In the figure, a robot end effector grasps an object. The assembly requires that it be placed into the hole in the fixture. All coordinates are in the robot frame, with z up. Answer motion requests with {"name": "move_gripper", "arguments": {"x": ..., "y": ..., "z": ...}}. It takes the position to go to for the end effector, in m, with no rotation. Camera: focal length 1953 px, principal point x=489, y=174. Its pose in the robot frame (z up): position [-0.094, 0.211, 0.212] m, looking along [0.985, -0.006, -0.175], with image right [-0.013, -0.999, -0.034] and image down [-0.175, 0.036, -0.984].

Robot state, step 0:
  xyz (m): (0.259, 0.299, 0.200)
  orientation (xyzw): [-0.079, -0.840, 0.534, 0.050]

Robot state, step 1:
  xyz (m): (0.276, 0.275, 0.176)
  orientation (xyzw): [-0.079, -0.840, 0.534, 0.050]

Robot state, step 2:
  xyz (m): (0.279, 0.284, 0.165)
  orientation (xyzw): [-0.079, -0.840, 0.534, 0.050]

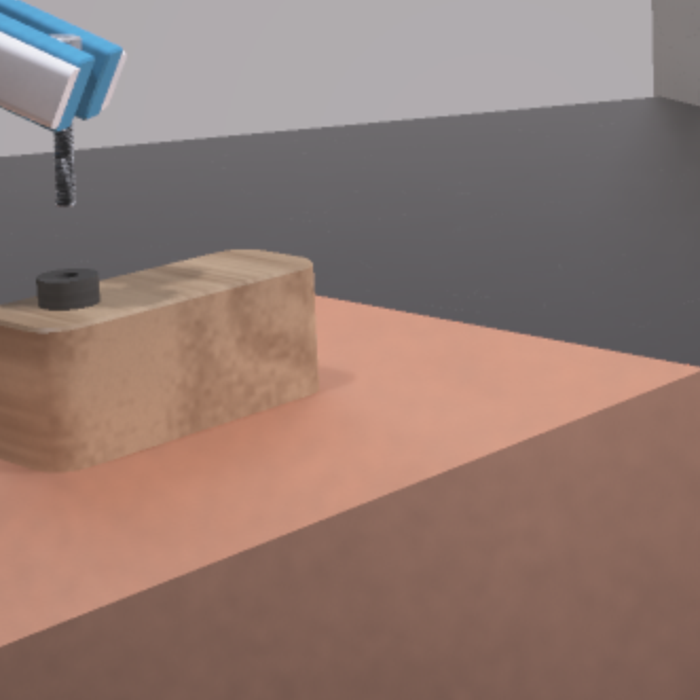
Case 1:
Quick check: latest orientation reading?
[-0.079, -0.840, 0.534, 0.050]
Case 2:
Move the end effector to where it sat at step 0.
{"name": "move_gripper", "arguments": {"x": 0.259, "y": 0.299, "z": 0.200}}
